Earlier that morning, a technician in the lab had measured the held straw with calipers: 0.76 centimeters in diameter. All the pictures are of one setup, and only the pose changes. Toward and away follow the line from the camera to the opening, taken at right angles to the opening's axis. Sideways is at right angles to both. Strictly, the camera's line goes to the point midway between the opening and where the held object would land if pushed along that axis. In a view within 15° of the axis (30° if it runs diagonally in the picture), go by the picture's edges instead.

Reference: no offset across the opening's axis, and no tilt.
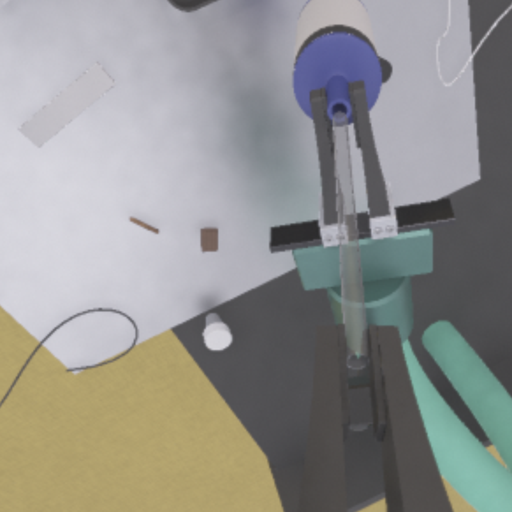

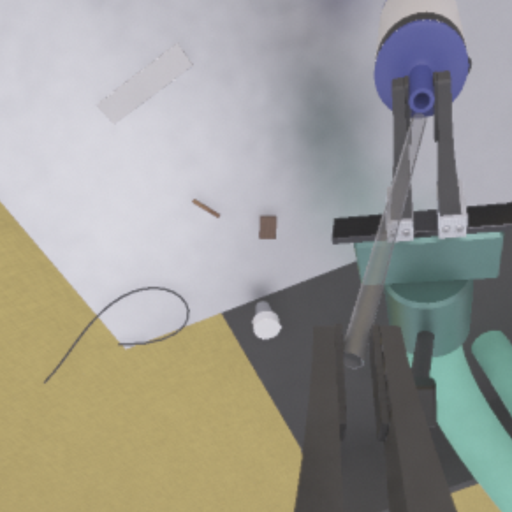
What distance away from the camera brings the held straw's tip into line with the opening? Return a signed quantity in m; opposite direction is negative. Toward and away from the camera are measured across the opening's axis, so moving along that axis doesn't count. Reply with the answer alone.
-0.0057
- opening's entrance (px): (421, 100)
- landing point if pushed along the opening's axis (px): (418, 112)

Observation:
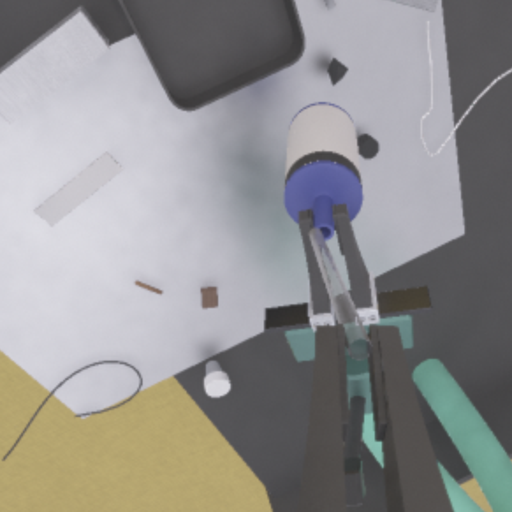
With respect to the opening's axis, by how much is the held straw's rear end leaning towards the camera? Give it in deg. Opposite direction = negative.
25
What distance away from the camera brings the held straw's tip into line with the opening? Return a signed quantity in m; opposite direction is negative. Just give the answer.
0.0020
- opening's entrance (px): (324, 232)
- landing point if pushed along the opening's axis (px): (315, 230)

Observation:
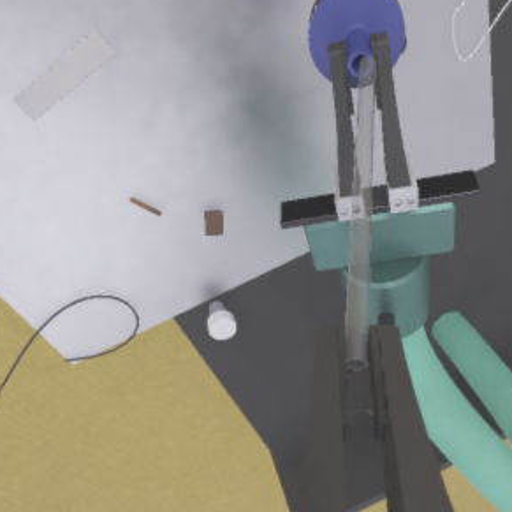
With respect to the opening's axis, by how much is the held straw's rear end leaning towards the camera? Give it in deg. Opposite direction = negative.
-9
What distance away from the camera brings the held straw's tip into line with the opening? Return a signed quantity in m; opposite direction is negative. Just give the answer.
0.0018
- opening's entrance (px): (360, 64)
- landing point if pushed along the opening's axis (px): (366, 58)

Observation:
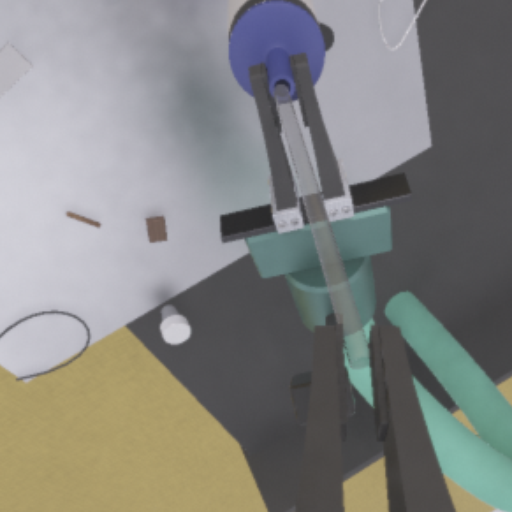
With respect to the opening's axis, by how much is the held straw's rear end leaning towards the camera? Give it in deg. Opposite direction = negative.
-3
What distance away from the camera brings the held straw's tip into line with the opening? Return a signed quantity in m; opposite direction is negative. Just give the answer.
-0.0010
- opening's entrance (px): (282, 87)
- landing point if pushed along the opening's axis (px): (280, 90)

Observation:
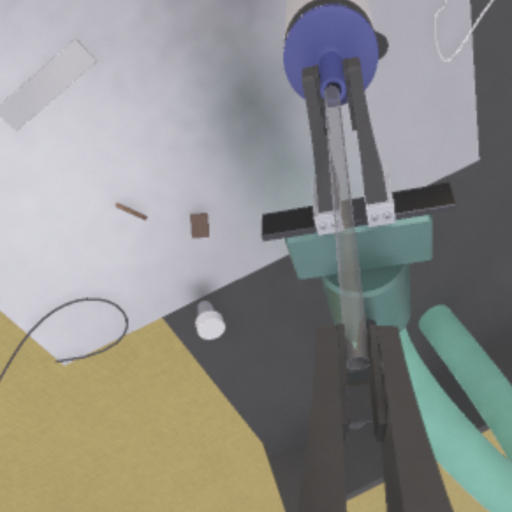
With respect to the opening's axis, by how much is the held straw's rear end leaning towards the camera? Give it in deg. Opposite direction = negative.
-3
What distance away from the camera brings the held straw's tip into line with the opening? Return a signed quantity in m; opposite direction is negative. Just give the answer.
-0.0011
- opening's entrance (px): (333, 90)
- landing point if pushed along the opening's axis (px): (331, 92)

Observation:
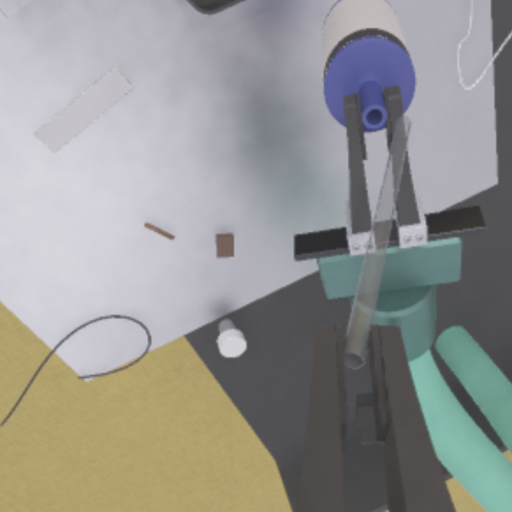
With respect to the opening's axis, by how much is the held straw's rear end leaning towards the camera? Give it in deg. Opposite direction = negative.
4
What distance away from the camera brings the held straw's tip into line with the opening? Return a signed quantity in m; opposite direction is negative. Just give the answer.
-0.0068
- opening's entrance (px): (374, 117)
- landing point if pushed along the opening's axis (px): (403, 121)

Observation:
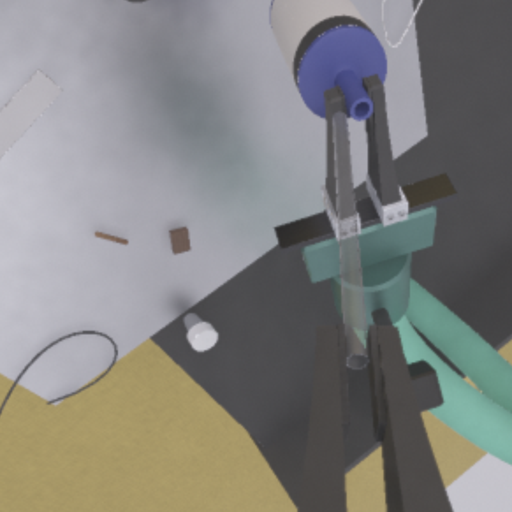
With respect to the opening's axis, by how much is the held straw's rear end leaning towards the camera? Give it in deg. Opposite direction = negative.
12
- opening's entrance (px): (361, 109)
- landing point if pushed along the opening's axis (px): (338, 116)
